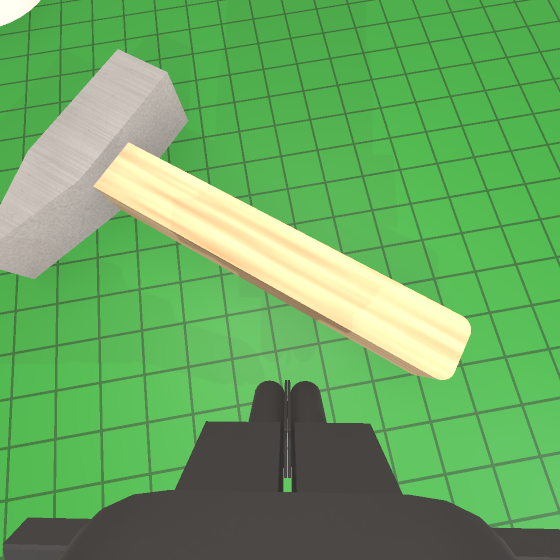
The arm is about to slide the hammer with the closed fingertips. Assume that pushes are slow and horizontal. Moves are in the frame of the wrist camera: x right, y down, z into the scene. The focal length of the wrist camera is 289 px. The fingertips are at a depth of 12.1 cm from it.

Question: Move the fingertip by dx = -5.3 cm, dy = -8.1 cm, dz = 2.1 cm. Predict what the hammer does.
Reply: It slides, and turns counterclockwise by about 15° (seen from above).

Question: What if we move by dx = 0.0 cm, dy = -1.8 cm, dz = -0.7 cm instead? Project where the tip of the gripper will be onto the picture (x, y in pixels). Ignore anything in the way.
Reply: (287, 361)

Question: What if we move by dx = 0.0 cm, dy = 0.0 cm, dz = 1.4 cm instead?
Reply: (286, 385)

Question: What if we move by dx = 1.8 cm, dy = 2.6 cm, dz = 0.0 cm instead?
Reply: (329, 461)
